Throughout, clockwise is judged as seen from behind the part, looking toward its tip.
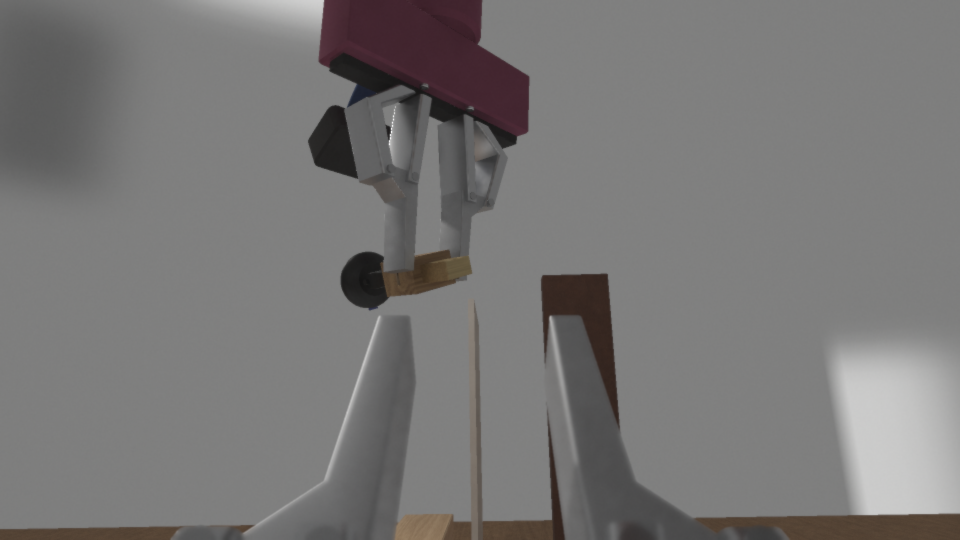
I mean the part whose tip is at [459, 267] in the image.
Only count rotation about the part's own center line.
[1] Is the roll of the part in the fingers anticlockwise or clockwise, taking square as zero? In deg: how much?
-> 19° clockwise
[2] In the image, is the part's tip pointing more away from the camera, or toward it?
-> Toward
